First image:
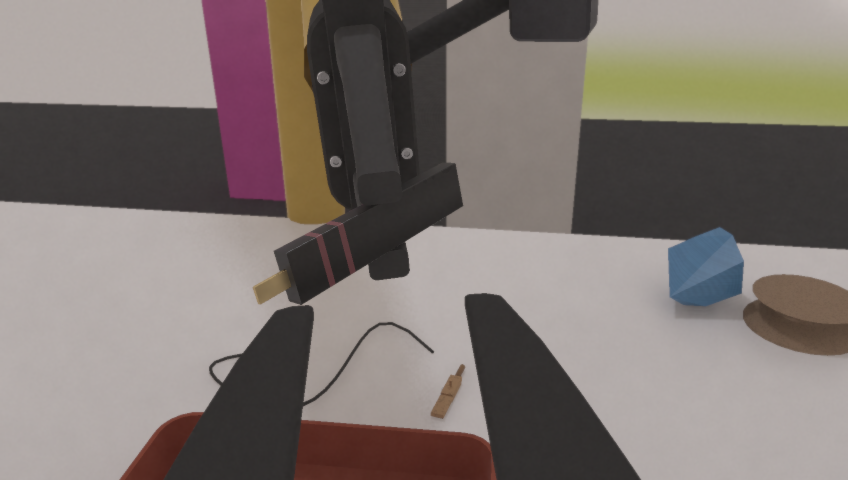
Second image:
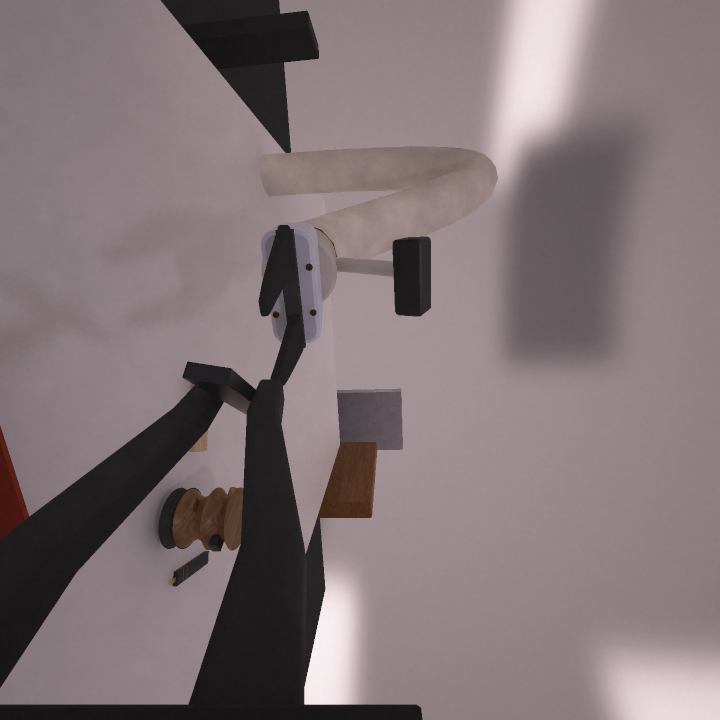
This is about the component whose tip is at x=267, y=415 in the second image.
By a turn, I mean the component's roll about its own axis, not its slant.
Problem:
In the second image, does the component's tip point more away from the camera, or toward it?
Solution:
Away
